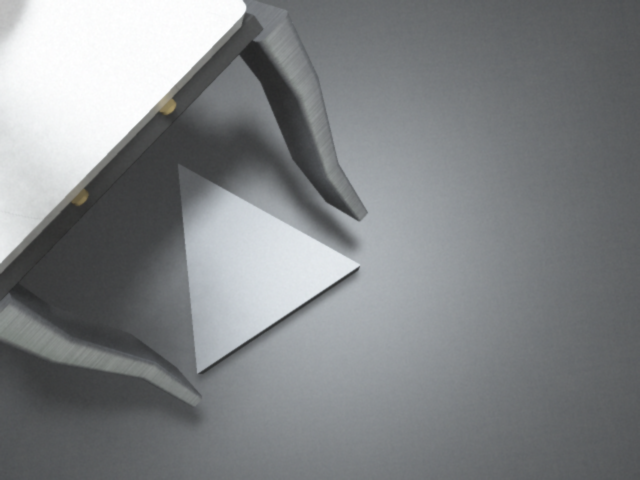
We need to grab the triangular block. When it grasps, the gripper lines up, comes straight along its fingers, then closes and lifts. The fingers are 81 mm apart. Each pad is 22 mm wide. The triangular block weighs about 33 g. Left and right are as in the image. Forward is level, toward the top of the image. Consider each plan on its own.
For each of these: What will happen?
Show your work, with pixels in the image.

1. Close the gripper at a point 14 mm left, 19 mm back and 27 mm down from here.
Open fingertips: [162, 431] and [304, 273]
Their height above the table: 0 mm
Way in: a finger hits the triangular block at [256, 222].
Answer: A finger hits the triangular block on the way in.

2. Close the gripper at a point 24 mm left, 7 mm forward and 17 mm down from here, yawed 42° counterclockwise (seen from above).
Open fingertips: [208, 178] and [206, 390]
Their height above the table: 10 mm
Way in: a finger hits the triangular block at [177, 163].
Answer: A finger hits the triangular block on the way in.
